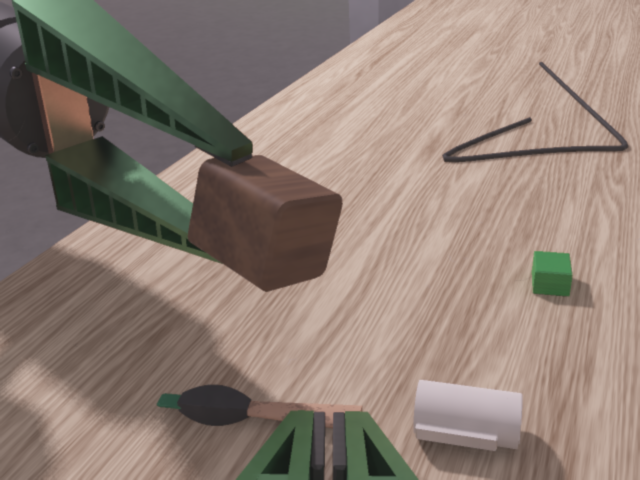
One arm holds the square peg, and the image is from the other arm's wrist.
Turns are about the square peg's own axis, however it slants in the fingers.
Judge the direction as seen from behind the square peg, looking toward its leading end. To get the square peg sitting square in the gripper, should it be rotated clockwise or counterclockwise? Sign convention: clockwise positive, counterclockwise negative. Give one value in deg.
16

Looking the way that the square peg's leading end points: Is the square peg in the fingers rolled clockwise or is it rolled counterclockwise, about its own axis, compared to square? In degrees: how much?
16° counterclockwise
